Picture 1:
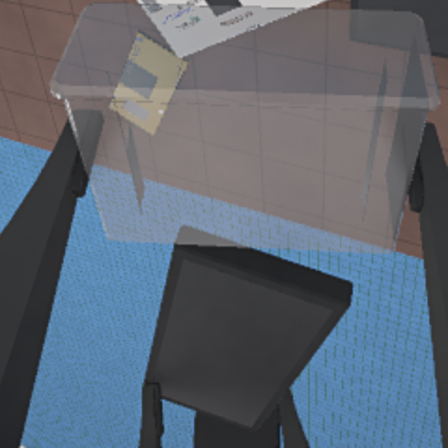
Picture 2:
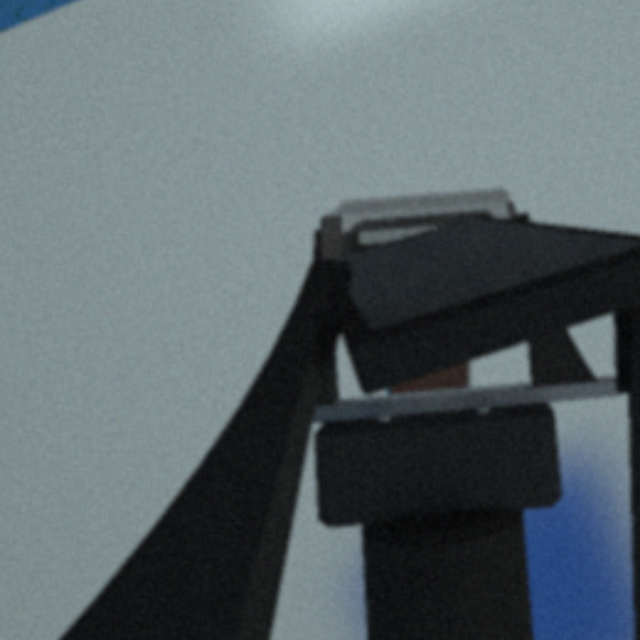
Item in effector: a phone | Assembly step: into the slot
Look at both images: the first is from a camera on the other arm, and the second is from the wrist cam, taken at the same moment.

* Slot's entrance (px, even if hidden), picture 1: (251, 203)
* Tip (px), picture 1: (264, 263)
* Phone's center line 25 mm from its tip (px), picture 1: (247, 300)
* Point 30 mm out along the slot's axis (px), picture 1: (254, 267)
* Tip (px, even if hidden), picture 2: (404, 249)
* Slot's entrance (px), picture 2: (419, 241)
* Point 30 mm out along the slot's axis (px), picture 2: (414, 254)
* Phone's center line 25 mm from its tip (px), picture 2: (417, 255)
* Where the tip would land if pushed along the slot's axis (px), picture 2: (411, 236)
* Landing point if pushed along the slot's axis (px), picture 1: (263, 197)
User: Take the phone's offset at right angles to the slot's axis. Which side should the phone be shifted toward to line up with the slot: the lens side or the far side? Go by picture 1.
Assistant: the lens side
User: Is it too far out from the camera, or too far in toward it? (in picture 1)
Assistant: Too far out from the camera, 1.6 mm.
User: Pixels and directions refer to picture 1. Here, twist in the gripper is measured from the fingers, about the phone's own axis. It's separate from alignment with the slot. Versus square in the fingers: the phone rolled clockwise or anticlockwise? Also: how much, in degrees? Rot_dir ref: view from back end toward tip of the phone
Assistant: 18° anticlockwise
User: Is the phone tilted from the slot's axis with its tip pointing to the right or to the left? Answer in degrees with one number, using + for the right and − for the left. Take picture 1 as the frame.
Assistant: 12
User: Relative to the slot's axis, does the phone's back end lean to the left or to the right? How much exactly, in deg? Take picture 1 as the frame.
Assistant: 12° left
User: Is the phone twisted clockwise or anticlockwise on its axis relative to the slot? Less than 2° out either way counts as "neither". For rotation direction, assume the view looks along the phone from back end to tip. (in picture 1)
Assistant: Anticlockwise
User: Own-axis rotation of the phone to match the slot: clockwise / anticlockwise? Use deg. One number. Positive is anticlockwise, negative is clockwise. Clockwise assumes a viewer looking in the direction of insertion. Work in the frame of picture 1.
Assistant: -10
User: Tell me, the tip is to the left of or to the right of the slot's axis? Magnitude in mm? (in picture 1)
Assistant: 2.9 mm right
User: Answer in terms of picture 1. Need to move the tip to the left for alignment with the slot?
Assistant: Yes
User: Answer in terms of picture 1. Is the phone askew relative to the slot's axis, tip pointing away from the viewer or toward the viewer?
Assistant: Toward
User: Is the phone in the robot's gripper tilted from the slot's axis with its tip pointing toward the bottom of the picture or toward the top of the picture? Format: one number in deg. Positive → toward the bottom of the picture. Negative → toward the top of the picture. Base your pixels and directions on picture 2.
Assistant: 3
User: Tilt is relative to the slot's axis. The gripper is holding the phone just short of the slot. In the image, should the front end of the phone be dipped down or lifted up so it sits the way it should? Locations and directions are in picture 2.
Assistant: up
